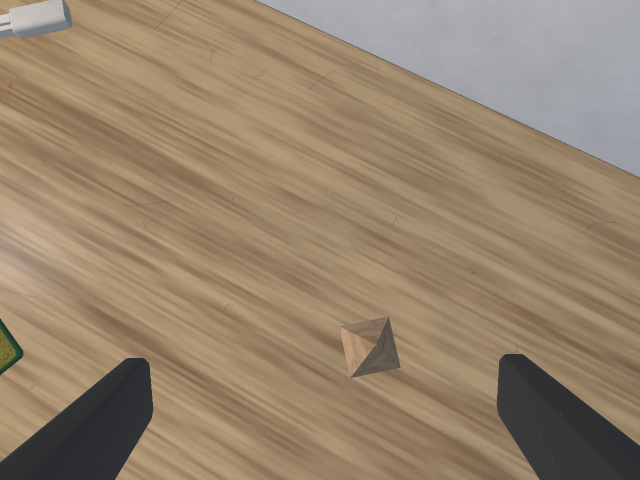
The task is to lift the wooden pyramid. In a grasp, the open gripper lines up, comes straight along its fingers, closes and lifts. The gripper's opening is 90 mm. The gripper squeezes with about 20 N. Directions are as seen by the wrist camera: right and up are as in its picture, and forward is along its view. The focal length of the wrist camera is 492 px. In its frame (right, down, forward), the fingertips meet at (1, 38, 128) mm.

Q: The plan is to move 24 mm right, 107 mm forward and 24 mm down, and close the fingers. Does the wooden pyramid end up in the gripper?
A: No
